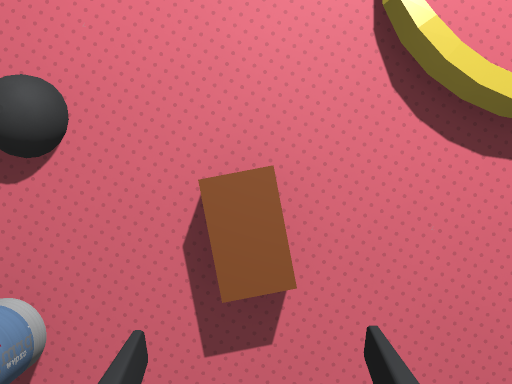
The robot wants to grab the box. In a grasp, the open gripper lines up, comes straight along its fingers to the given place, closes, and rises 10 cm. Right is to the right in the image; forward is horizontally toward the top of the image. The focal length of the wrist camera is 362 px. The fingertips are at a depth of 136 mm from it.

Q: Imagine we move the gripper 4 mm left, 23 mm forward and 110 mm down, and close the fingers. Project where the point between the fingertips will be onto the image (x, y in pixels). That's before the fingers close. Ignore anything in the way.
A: (248, 238)

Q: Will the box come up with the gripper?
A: Yes

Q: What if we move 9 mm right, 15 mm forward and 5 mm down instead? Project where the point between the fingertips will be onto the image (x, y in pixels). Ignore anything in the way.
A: (279, 299)

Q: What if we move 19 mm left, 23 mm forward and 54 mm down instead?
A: (218, 254)

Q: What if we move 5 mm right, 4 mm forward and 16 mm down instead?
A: (266, 316)

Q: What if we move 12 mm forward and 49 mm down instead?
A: (255, 277)
